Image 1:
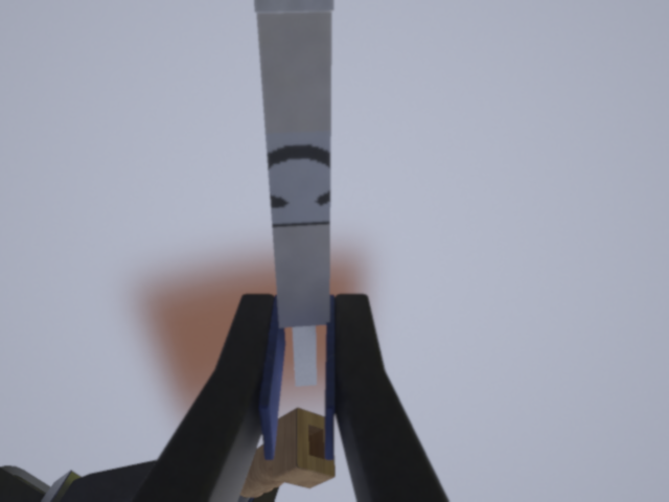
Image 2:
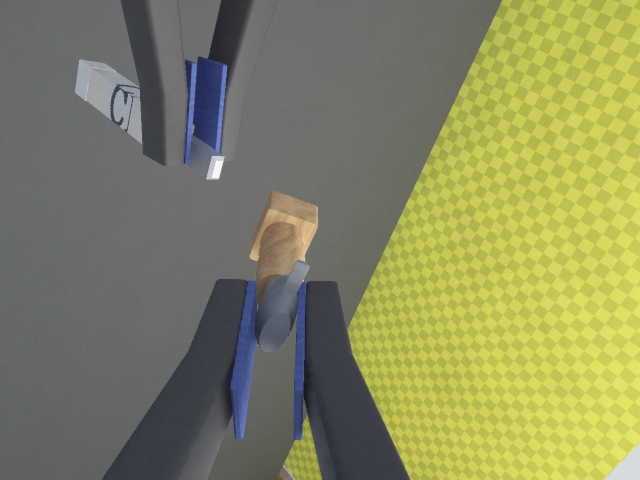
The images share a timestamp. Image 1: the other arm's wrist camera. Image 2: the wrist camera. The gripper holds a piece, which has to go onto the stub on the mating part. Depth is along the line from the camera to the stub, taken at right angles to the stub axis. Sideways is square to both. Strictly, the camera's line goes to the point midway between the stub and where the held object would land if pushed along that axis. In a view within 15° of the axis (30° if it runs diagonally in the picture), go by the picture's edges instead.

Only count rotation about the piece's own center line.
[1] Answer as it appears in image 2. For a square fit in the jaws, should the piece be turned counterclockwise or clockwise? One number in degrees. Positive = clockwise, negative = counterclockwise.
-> -20
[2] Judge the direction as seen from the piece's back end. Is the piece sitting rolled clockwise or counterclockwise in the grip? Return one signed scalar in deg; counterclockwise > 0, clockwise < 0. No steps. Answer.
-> -20
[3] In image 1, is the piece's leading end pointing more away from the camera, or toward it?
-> Toward
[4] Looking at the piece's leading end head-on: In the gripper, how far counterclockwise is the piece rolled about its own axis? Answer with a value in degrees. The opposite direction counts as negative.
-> 20
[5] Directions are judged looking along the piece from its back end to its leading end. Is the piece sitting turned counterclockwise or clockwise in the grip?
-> Clockwise
